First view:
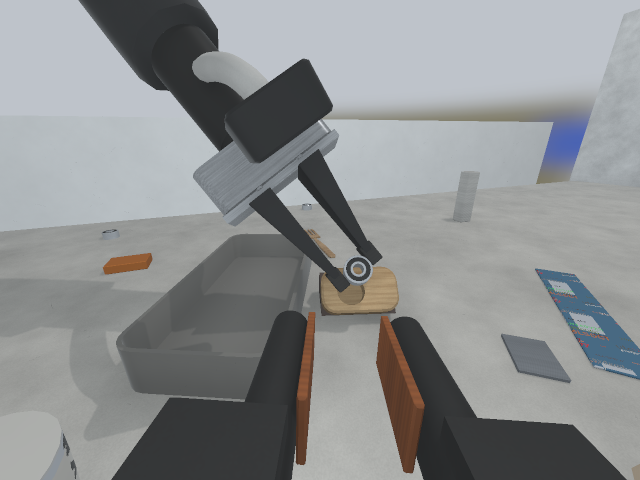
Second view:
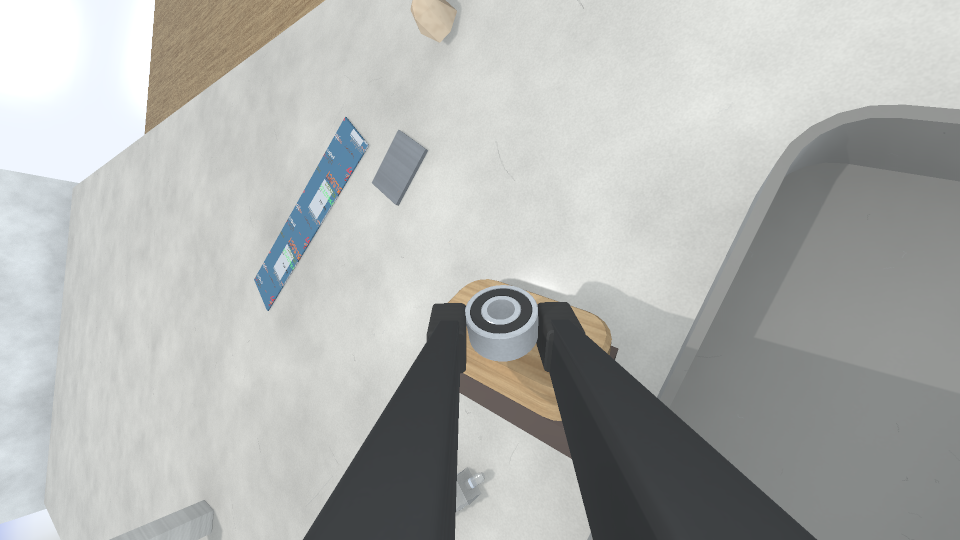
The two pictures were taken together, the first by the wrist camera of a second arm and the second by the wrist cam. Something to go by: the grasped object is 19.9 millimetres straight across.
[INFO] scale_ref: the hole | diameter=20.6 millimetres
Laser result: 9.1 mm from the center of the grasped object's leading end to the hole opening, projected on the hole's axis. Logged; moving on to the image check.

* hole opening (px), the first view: (351,290)
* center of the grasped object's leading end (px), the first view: (356,272)
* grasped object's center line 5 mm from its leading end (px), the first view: (357,270)
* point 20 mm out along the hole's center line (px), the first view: (355,285)
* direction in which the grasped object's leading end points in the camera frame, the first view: [0.02, 0.32, 0.95]
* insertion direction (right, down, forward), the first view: [-0.02, 0.35, 0.94]
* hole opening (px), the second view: (536,328)
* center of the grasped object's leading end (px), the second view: (503,332)
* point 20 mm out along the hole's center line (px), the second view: (532,282)
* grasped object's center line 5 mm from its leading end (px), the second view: (502,320)
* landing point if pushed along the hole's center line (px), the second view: (506,351)
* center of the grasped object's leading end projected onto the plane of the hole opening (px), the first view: (354,274)
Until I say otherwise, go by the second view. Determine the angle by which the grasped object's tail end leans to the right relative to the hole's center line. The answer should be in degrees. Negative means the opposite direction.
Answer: 3
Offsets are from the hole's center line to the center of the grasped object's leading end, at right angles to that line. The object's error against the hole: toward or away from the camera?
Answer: Toward
